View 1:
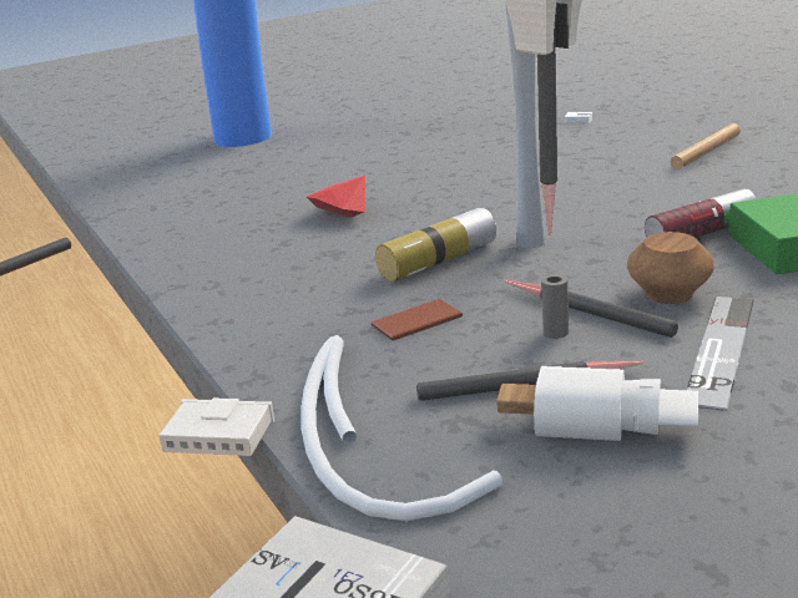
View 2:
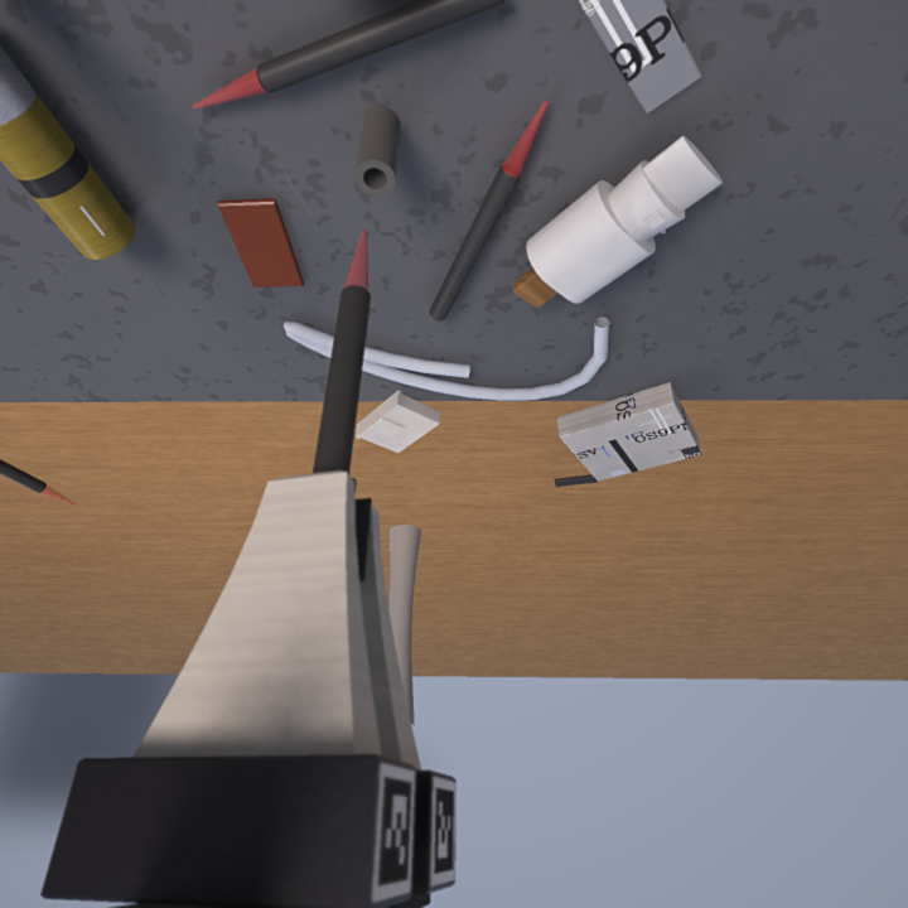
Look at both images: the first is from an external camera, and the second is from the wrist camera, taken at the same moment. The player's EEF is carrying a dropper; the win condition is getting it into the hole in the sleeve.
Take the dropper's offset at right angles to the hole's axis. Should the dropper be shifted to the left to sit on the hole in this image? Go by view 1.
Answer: No
